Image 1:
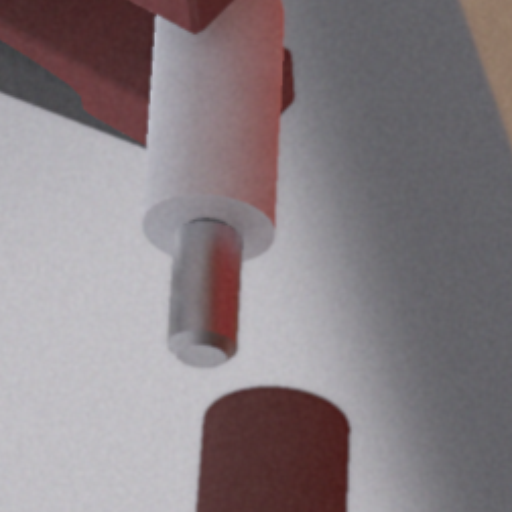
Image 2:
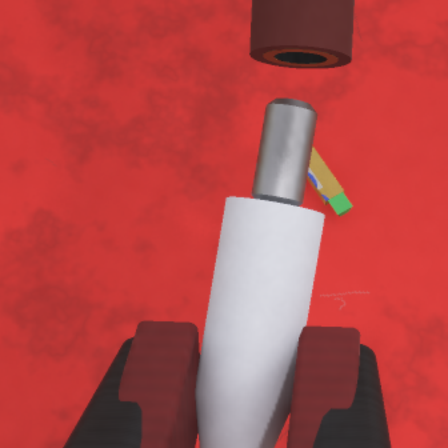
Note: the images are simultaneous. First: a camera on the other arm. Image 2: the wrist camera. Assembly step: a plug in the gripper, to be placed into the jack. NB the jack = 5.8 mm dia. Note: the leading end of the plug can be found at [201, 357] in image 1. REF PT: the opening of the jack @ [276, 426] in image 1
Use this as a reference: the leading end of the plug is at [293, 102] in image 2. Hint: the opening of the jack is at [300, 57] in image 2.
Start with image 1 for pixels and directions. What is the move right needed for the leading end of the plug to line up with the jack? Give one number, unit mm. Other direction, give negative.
6
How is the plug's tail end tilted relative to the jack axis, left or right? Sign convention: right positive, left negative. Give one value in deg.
-1
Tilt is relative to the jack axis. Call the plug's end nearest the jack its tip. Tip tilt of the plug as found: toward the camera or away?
As found, the tip is tilted 7° away from the camera.
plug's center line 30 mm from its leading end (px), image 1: [220, 27]
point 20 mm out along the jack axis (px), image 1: [288, 213]
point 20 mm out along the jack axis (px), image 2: [292, 241]
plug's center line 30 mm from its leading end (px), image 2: [245, 385]
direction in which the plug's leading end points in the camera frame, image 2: [0.17, -0.99, -0.04]
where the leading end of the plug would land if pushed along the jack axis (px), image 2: [295, 44]
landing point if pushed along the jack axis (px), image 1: [196, 423]
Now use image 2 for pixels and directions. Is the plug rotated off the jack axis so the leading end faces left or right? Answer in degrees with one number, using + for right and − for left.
7
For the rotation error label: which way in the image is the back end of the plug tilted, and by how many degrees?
Left, 7°
